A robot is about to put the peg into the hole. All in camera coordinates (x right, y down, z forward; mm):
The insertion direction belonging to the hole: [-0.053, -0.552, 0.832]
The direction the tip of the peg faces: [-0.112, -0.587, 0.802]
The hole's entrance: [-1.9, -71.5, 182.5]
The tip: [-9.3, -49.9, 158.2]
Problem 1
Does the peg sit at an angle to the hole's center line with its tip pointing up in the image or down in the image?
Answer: Up
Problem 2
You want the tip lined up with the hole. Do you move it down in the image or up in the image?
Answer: Up
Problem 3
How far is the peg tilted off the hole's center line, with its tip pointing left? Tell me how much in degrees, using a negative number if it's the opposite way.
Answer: 3
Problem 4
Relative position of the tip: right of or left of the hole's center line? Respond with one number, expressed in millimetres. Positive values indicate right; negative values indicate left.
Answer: -9.1
